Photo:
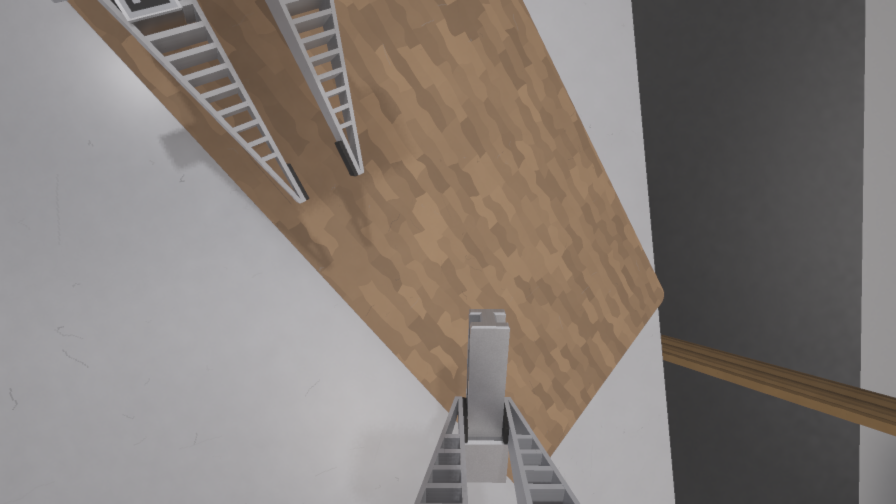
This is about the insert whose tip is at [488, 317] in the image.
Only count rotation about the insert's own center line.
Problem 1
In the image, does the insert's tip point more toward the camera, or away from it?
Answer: toward
